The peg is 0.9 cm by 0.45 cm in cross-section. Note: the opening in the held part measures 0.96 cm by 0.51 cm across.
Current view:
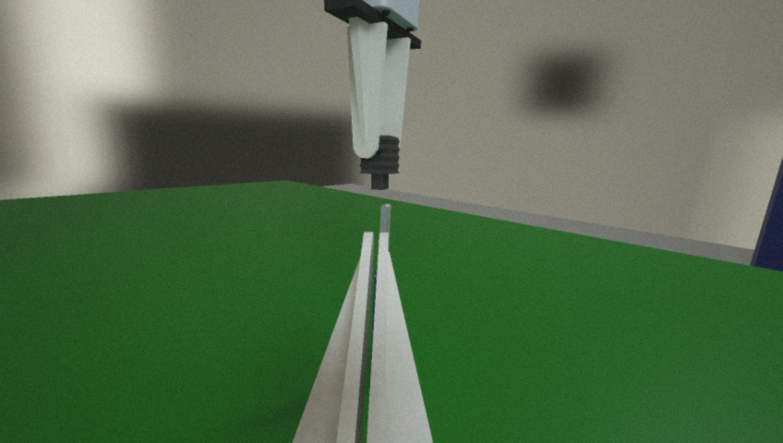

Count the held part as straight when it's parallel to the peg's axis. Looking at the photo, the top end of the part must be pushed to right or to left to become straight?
right
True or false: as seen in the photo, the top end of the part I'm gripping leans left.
True
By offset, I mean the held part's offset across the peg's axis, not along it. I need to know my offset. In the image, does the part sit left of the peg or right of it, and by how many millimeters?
Left of it, 4.6 mm
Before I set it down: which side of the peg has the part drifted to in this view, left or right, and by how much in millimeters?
Left, 4.6 millimeters
